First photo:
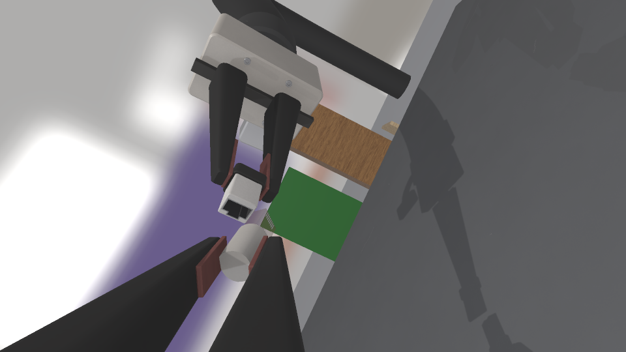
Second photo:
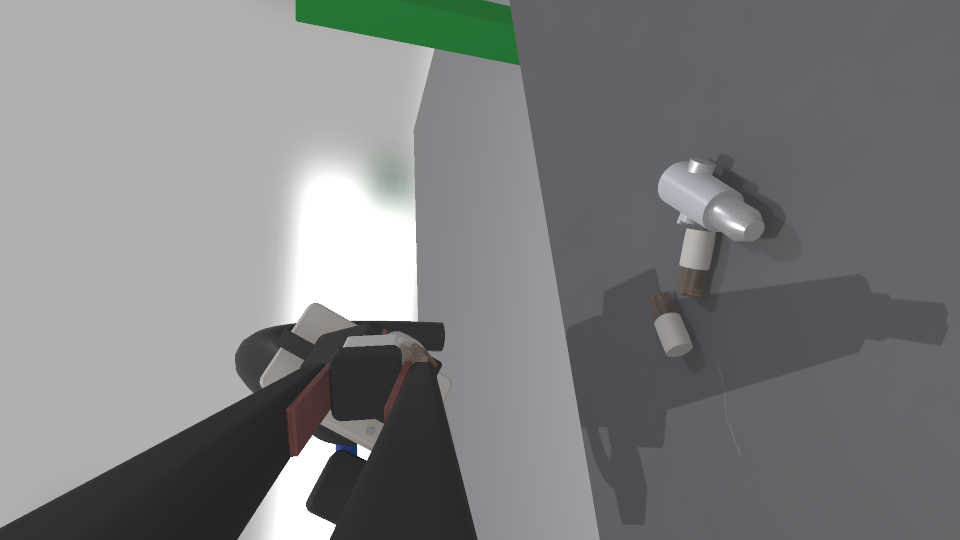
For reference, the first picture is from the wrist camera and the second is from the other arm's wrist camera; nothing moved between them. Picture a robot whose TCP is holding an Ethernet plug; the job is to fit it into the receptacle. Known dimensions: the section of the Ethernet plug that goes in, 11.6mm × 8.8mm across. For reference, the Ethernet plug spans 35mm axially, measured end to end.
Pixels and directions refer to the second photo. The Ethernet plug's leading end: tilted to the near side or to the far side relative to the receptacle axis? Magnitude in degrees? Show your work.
Leading end at (418, 369)
20 mm back along its center line: (403, 357)
If it were straight, that would be at (418, 350)
The difference has a component of 7.8 px to the far side
At about 2.75 px/mm, that's 7.8 / 2.75 = 2.8 mm
Its rear end leans asin(2.8 / 20) = 8° that way, so its leading end points to the near side
So: 8 deg to the near side
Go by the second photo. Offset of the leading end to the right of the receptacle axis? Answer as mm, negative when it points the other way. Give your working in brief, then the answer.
Leading end at (418, 369), receptacle at (373, 358)
Gap along the axis ≈ 5.1 mm
Pushed straight in, it lands at (418, 375)
Its miss has a component of 46.2 px right
Scale that way ≈ 3.33 px/mm
Offset = 46.2 / 3.33 = 13.9 mm
So: 13.9
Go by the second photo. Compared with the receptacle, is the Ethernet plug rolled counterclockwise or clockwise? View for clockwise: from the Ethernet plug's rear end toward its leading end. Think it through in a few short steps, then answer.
Across its leading end, its midline runs from (404, 382) to (432, 357)
Matched to the receptacle, that would run from (400, 372) to (435, 367)
So it's rolled about 35° clockwise
So: clockwise
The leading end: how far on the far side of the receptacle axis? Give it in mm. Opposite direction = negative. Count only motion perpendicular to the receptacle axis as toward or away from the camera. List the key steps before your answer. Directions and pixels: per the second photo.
The second photo: leading end at (418, 369), receptacle at (373, 358)
The first photo: leading end at (265, 219), receptacle at (237, 209)
Let g be the gap along the axis, d the offset away from the second photo's camera, and s the offset to the right in the second photo
s ≈ 13.9 mm
In the second photo it looks -0.2 mm out along the axis: 0.32 g - 0.94 d + 0.13 s = -0.2
In the first photo it looks 1.2 mm out along the axis: 0.7 g - 0.71 d + 0.03 s = 1.2
Solving: g = 5.0 mm, d = 3.8 mm
So: 3.8
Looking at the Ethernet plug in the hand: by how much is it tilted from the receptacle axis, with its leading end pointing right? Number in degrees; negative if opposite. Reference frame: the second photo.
14
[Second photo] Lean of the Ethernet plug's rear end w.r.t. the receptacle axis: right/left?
left
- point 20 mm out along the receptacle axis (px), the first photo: (227, 240)
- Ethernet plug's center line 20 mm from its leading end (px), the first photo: (249, 244)
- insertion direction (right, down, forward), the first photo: [0.04, -0.60, 0.80]
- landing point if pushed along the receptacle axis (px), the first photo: (266, 212)
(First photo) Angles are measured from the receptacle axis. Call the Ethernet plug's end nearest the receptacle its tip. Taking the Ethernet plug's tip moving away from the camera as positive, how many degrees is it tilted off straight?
10°
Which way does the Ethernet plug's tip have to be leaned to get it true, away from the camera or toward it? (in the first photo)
Toward
